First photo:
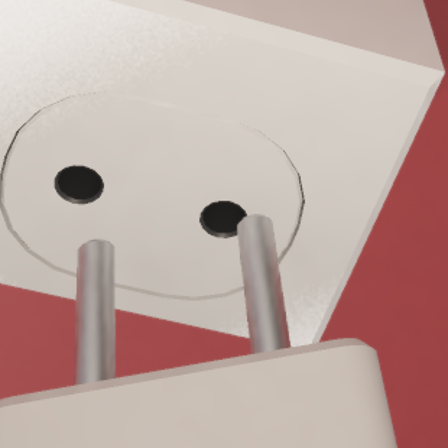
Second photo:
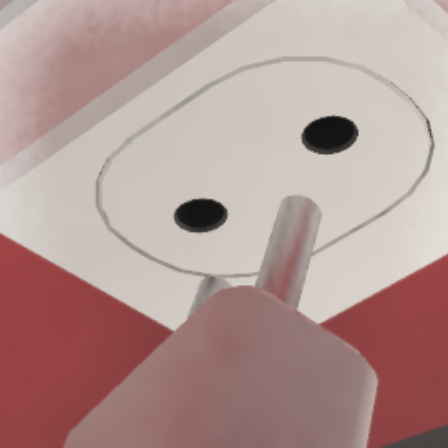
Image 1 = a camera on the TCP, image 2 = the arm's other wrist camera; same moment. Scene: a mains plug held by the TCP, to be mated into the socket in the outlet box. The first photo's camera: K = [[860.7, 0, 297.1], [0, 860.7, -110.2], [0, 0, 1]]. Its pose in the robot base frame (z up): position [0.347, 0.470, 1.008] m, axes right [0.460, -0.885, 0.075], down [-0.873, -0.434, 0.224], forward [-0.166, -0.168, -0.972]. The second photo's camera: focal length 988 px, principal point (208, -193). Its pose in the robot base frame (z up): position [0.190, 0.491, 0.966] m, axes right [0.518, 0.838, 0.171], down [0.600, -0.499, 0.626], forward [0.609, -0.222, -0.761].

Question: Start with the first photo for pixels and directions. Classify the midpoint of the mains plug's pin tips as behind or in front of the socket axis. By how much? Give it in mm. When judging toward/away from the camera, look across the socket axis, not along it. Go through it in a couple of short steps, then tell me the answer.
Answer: The first photo: tip at (175, 233), socket at (152, 202)
The second photo: tip at (258, 248), socket at (263, 176)
Let g be the gap along the axis, d the offset away from the first photo's camera, and s the offset to the right in the first photo
s ≈ 3.5 mm
In the first photo it looks 3.0 mm out along the axis: 0.68 g + 0.73 d - 0.02 s = 3.0
In the second photo it looks 7.1 mm out along the axis: 0.79 g - 0.44 d + 0.42 s = 7.1
Solving: g = 6.2 mm, d = -1.6 mm
Answer: 1.6 mm in front
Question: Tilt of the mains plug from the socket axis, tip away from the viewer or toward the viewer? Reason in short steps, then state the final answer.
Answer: If it were straight, the mains plug would be seen about 45° from end-on
It's seen about 63° from end-on
Its rear end leans 63 - 45 = 18° away from the viewer, so its tip points toward the viewer
Answer: Toward
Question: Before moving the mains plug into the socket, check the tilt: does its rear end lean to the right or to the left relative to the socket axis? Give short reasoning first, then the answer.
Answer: Tip at (175, 233)
20 mm back along its center line: (187, 417)
If it were straight, that would be at (153, 384)
The difference has a component of 39.8 px to the right
At about 9.88 px/mm, that's 39.8 / 9.88 = 4.0 mm
Its rear end leans asin(4.0 / 20) = 12° that way, so its tip points to the left
Answer: Right
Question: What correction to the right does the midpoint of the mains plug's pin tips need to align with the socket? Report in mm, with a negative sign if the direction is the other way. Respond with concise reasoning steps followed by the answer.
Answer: Tip at (175, 233), socket at (152, 202)
Gap along the axis ≈ 6.2 mm
Pushed straight in, it lands at (181, 196)
Its miss has a component of 27.7 px to the right
Scale that way ≈ 7.88 px/mm
Offset = 27.7 / 7.88 = 3.5 mm
Answer: -3.5
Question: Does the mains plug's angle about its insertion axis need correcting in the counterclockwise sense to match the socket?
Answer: No.
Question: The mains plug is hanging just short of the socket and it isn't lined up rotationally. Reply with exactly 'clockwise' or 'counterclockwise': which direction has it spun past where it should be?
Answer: counterclockwise
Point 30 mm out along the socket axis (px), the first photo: (109, 428)
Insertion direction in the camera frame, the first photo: [-0.02, -0.38, 0.92]
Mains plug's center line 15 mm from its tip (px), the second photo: (216, 379)
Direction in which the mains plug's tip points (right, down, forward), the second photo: [0.31, -0.47, 0.83]
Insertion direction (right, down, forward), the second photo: [-0.05, -0.53, 0.85]
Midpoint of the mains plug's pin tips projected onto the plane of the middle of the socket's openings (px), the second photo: (253, 198)
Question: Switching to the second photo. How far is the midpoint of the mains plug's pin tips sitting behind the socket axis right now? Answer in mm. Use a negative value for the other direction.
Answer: 3.6
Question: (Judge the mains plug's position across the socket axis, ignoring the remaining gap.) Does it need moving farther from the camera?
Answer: No.
